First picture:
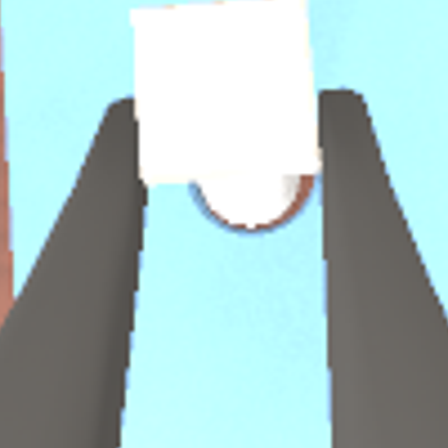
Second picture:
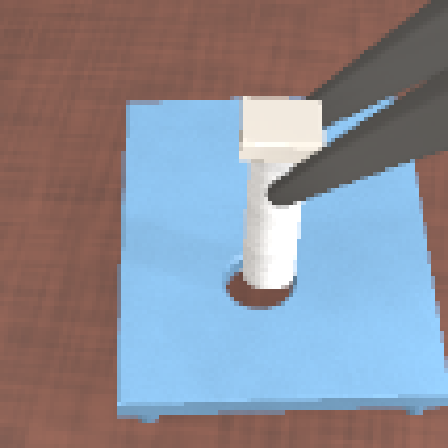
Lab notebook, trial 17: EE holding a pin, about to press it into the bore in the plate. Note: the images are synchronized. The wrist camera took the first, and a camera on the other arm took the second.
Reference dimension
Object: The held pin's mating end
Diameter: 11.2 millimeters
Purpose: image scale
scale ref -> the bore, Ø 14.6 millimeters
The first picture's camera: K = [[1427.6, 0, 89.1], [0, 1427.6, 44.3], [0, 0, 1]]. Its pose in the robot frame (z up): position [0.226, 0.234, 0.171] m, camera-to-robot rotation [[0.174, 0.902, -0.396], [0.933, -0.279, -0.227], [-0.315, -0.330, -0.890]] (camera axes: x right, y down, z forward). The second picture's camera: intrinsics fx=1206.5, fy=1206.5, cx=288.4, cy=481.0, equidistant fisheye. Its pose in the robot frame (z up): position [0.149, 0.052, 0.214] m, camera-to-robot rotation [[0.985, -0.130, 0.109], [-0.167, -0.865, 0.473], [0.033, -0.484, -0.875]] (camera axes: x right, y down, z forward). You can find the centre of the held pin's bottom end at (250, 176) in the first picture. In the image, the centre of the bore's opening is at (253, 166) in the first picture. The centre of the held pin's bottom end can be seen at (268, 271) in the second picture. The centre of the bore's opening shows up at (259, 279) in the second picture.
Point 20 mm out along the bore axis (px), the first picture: (212, 118)
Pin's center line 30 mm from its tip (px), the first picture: (231, 109)
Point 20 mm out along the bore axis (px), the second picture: (260, 217)
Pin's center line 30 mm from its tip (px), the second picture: (278, 158)
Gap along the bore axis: 2.6 mm
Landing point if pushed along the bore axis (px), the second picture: (267, 279)
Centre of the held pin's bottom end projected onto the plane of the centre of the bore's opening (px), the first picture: (255, 182)
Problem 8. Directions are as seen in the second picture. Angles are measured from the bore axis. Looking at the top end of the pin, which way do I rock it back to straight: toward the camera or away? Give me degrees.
Toward the camera, 9°
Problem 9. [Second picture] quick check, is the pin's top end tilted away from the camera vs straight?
yes
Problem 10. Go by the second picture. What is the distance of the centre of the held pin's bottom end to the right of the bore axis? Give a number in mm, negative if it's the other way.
+1.9
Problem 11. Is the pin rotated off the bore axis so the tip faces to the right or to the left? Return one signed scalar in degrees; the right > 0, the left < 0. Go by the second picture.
-3
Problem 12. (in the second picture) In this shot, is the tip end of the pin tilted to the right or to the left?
It's tilted to the left.
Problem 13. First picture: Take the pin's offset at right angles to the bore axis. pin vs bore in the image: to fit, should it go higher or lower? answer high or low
high
